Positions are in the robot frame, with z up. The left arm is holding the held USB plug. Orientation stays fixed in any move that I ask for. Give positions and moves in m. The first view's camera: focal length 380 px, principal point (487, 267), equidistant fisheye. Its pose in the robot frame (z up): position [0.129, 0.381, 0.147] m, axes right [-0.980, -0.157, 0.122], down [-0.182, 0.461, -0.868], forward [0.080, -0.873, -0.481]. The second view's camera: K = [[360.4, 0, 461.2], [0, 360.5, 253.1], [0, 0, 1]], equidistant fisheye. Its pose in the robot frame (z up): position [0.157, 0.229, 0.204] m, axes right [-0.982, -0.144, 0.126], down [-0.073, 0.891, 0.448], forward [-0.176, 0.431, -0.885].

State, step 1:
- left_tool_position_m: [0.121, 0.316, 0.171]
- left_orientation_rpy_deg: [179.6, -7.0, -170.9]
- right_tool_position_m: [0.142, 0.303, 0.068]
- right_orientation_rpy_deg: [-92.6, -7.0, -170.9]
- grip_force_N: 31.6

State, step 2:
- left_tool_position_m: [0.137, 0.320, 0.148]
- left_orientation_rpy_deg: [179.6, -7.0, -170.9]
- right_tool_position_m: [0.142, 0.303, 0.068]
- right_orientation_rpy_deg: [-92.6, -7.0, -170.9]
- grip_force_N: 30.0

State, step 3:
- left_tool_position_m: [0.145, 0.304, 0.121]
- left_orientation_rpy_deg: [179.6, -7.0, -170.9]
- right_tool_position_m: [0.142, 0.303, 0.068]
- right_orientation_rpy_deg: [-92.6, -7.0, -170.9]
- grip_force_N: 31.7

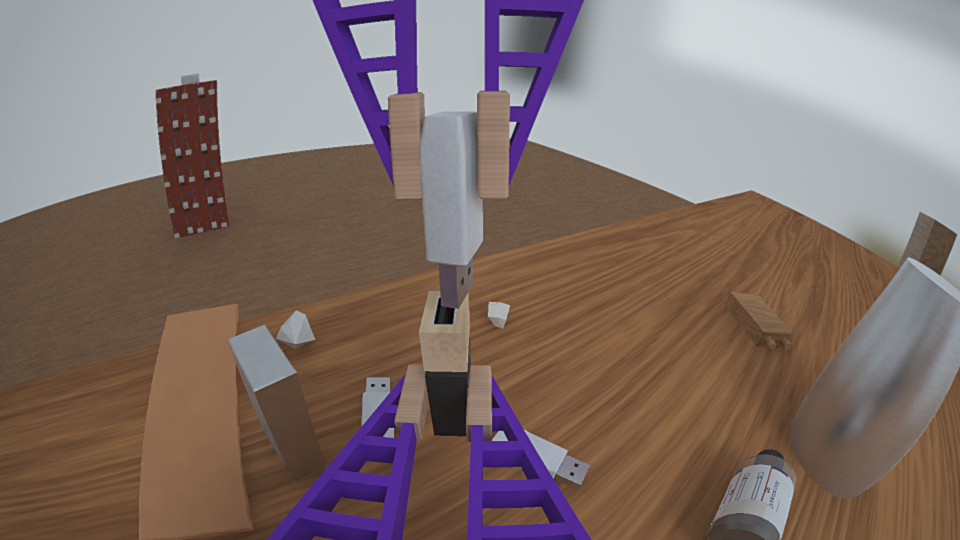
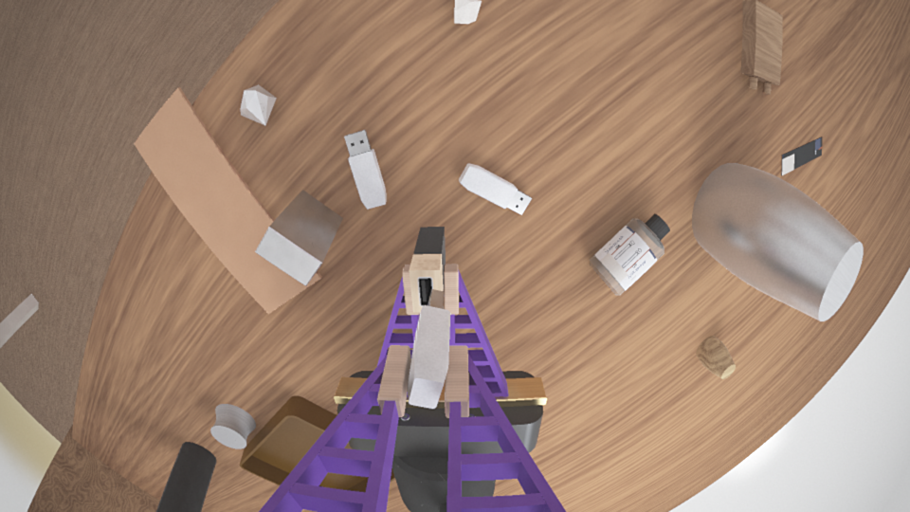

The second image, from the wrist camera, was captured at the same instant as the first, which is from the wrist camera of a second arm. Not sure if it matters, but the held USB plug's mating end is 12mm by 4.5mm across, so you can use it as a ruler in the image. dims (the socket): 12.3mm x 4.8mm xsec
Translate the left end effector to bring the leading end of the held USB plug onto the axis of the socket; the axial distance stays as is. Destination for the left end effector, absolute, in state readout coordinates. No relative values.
[0.149, 0.303, 0.121]
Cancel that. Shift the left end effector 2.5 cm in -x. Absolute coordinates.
[0.120, 0.304, 0.121]
